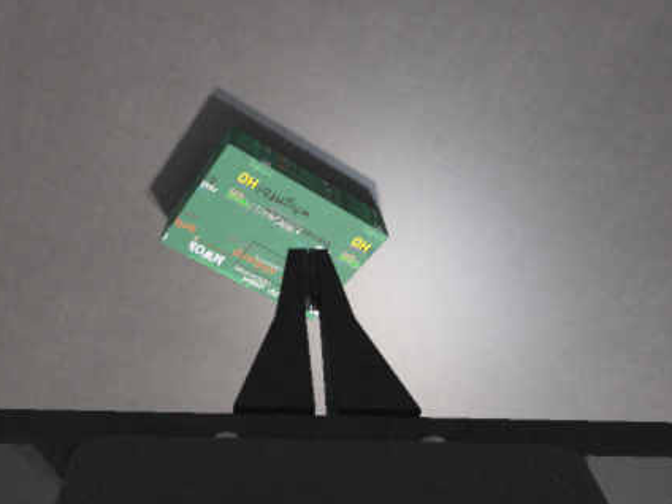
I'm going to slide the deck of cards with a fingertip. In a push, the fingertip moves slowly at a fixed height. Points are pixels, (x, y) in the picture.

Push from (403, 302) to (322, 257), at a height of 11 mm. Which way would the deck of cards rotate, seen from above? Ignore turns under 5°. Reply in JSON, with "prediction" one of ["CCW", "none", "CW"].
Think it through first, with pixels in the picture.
In the picture, it goes mostly left.
The center of mass is at (274, 227). Projected to the push's height, it's at (273, 231).
The push's line passes through the center of mass.
Pushing left, through the center of mass, slides it with almost no turn.
Answer: {"prediction": "none"}
